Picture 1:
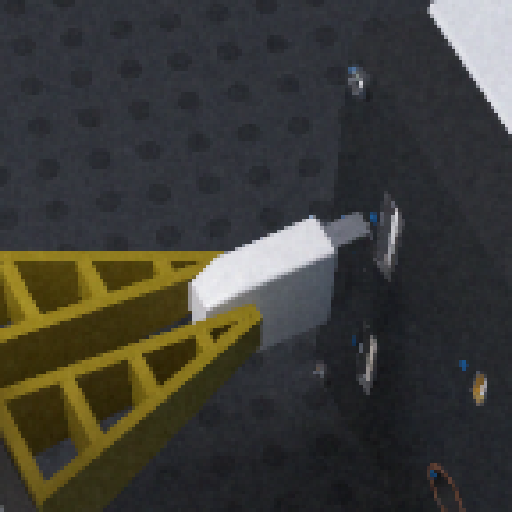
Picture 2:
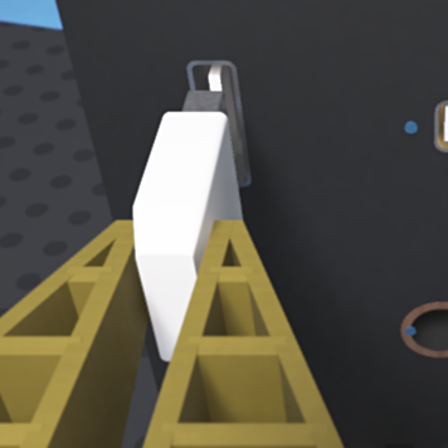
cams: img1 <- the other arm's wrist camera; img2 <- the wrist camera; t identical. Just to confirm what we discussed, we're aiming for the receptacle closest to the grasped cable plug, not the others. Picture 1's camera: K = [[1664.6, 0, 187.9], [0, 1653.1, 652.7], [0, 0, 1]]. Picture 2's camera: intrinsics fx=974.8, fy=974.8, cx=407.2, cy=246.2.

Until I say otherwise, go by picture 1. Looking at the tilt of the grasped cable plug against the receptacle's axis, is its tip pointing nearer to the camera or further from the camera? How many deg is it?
0 deg
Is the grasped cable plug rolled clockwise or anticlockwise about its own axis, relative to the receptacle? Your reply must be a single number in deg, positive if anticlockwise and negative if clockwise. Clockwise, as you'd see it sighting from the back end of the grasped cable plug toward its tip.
0
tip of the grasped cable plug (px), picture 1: (360, 253)
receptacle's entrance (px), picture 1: (388, 240)
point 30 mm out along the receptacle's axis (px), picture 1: (249, 300)
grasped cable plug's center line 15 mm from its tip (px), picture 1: (291, 283)
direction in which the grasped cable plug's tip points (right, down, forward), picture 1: [0.90, -0.41, 0.13]
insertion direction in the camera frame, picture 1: [0.90, -0.41, 0.13]
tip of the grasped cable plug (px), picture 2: (215, 150)
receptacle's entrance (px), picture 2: (220, 126)
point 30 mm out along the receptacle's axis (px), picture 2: (189, 252)
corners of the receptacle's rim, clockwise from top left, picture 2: (191, 64), (231, 64), (247, 183), (211, 183)
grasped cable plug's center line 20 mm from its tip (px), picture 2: (194, 235)
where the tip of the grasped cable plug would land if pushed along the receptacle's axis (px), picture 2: (221, 127)
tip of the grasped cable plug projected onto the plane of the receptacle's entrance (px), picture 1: (388, 241)
